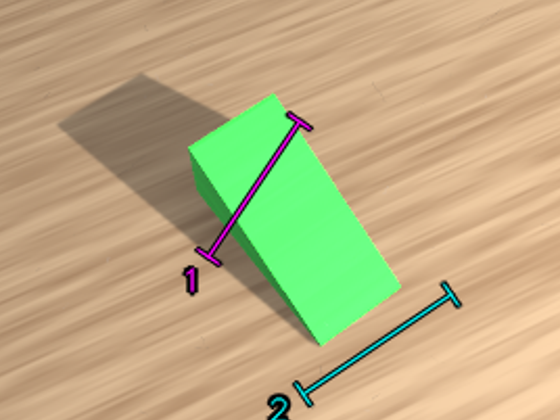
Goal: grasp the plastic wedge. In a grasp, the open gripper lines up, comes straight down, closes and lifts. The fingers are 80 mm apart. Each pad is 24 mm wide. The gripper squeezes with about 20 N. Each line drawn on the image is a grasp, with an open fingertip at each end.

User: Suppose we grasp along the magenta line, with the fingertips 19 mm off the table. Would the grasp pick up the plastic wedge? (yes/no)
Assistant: yes
